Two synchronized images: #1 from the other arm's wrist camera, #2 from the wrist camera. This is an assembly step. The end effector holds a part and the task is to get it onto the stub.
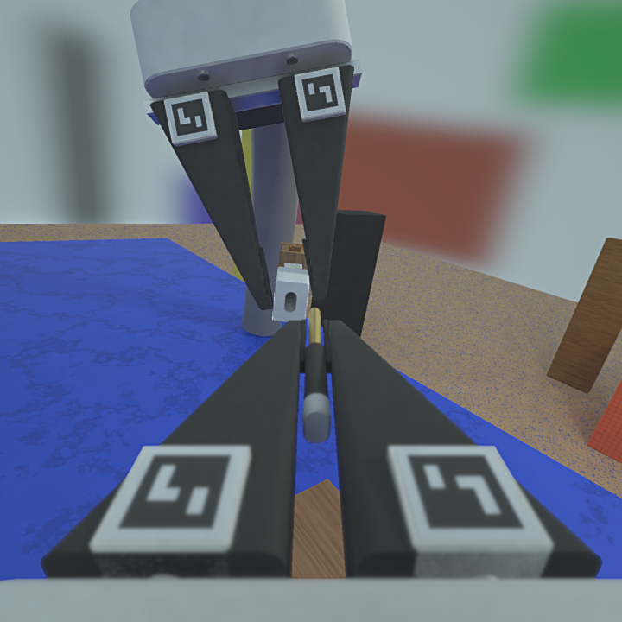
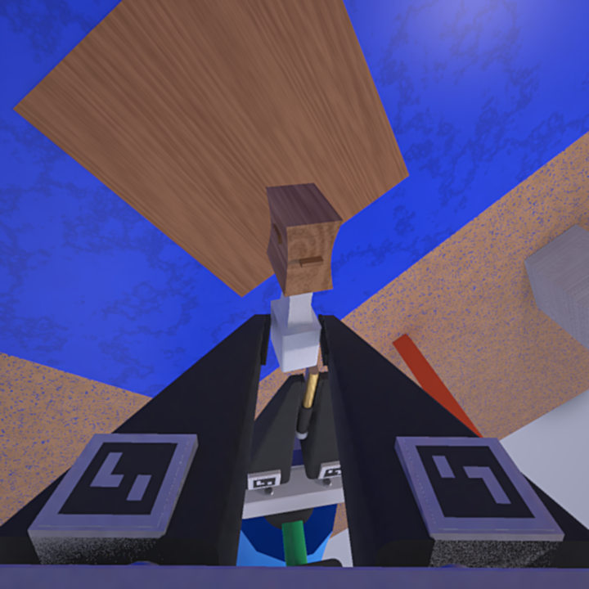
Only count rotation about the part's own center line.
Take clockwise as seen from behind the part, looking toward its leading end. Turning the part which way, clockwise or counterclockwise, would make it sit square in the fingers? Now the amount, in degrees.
Clockwise, 17°
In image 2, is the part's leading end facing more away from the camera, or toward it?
Away
